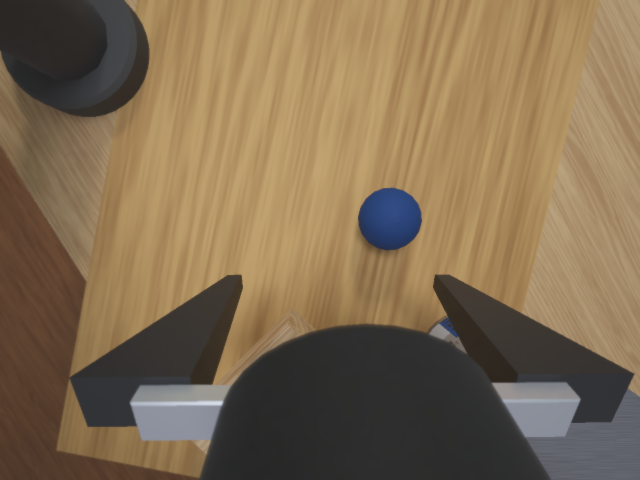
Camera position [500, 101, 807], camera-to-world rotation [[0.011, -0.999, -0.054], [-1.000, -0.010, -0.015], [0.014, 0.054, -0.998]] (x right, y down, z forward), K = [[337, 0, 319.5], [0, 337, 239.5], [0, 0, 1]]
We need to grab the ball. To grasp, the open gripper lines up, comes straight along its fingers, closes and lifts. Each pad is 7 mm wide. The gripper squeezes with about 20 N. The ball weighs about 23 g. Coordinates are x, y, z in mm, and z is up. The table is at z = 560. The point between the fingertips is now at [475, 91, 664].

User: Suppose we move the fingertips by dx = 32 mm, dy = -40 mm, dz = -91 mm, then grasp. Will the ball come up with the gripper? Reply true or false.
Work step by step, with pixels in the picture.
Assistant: Open fingertips: [327, 212] and [445, 212]
Their height above the table: 13 mm
Way in: clear.
The fingers overlap it by 30 mm from their tips.
Width at the pads: 41 mm
Once gripped, the pads press on it head-on.
Weight: about 23 g
Center of mass: [389, 219]
The pads can hold that.
Answer: true

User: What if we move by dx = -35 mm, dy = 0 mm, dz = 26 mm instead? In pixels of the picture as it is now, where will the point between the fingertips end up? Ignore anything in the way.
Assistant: [342, 392]

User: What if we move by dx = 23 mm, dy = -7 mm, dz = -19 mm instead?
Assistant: [351, 227]
